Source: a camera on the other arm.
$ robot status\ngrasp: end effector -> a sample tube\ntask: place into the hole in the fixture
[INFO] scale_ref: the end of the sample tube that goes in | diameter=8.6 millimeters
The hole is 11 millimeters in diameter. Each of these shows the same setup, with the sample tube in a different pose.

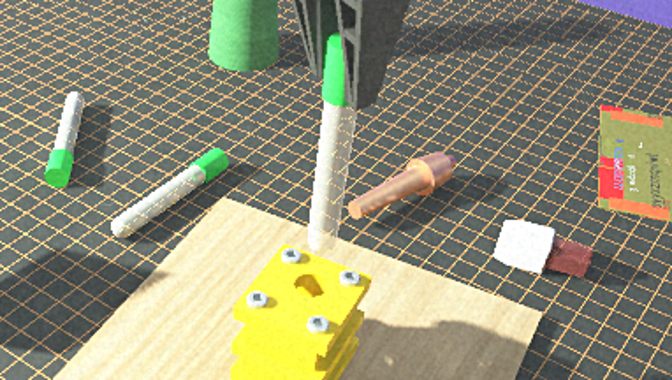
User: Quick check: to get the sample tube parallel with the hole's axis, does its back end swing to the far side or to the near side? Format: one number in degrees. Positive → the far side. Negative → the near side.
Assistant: 0

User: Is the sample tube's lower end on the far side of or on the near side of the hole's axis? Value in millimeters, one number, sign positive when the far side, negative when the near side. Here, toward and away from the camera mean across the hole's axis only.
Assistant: -3

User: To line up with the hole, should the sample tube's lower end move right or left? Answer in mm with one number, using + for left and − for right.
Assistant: 1

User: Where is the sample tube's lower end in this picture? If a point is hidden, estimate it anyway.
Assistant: (320, 249)

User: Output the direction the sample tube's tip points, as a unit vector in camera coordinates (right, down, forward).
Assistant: [-0.01, 0.69, 0.72]

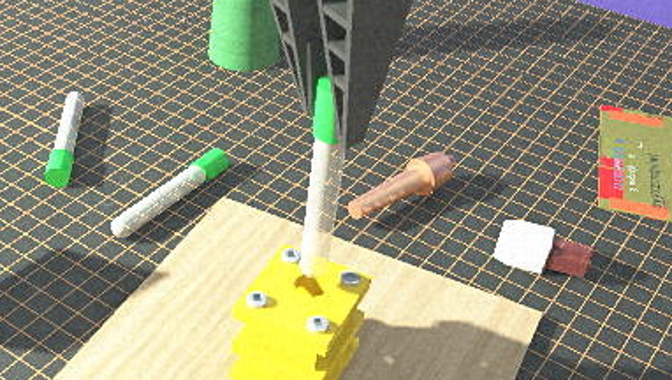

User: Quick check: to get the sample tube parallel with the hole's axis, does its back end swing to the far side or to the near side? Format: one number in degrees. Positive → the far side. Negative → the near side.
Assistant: 0

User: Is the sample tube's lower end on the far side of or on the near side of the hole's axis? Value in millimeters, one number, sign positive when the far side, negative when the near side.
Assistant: 0

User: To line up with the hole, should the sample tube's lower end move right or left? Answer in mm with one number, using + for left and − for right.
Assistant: 0

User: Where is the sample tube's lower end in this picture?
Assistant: (312, 274)

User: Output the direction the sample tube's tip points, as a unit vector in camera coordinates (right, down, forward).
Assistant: [-0.01, 0.69, 0.72]

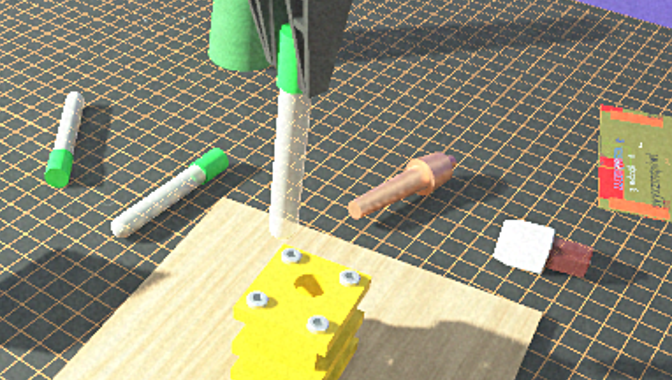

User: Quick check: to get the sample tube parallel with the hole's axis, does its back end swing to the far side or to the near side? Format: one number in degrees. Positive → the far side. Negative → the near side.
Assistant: 0

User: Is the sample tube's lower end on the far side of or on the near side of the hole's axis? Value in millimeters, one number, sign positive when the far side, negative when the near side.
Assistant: 2

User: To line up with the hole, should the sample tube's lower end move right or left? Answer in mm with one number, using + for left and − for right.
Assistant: -11

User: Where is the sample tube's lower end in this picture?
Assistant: (282, 236)

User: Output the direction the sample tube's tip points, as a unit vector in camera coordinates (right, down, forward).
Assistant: [-0.01, 0.69, 0.72]

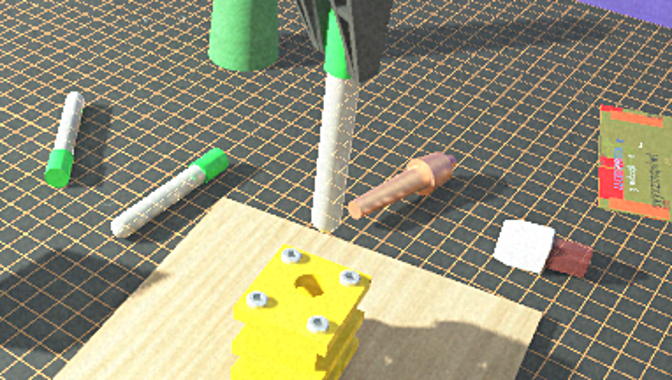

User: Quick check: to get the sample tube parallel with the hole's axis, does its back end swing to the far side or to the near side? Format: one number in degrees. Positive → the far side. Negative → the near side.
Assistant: -1

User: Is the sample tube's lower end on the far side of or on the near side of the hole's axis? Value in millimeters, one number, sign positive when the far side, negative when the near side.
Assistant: 0

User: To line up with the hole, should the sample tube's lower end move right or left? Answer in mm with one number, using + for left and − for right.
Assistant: 2

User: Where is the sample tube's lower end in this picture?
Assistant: (325, 228)

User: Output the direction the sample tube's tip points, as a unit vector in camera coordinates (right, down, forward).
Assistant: [0.00, 0.70, 0.71]

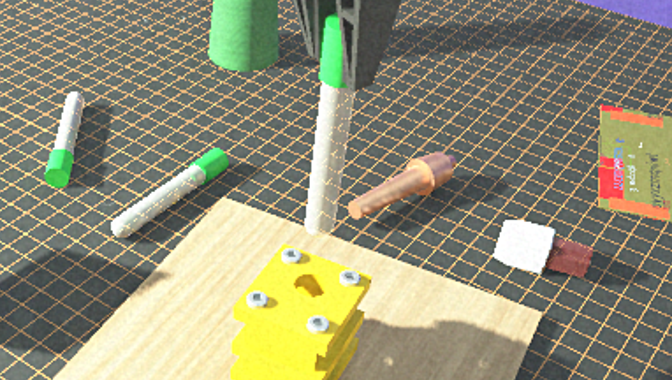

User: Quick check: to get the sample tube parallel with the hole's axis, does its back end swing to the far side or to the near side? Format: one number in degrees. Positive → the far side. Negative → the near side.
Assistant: 0

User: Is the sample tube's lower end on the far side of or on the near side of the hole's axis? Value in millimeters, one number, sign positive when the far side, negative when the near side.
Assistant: 0

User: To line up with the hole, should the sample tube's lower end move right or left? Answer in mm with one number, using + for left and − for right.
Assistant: 0

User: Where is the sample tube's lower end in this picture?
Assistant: (318, 234)

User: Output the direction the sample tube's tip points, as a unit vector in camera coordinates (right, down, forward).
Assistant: [-0.01, 0.69, 0.72]

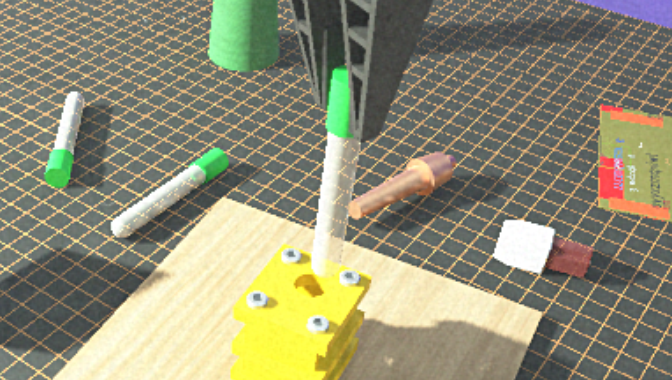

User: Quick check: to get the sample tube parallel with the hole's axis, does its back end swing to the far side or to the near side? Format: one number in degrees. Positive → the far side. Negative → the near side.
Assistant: 0

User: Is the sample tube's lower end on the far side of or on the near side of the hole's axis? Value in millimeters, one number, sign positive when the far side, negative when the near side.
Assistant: -5

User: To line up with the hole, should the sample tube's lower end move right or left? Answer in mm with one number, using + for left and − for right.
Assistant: 4

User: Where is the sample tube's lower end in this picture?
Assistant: (324, 274)

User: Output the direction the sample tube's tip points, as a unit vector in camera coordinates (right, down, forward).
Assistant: [-0.01, 0.69, 0.72]

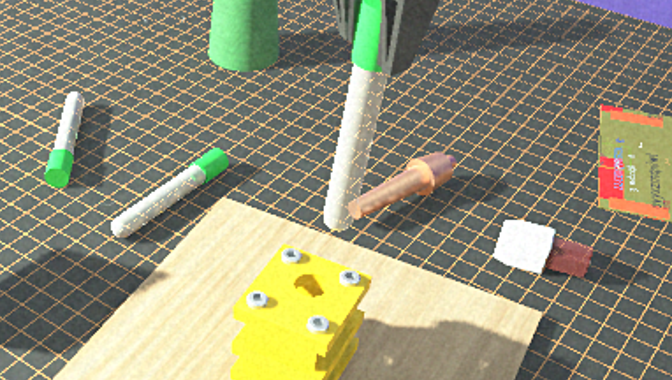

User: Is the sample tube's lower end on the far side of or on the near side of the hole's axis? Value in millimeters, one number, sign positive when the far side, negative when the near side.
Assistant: -7

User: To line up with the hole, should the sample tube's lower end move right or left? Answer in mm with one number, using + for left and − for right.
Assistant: 5

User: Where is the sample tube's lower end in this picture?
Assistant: (336, 227)

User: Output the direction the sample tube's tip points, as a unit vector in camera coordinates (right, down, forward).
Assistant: [-0.06, 0.69, 0.72]

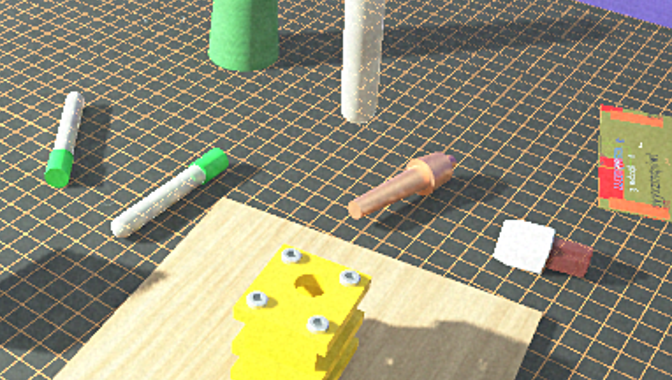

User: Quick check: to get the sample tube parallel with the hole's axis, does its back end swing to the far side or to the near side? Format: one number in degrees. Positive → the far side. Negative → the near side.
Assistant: 4

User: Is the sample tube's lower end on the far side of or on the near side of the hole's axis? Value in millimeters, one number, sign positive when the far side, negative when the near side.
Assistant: -12

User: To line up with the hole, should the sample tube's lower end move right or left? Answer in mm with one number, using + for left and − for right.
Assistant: 6

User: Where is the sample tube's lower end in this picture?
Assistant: (357, 120)

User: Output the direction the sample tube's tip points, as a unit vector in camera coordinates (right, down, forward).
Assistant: [0.09, 0.65, 0.75]
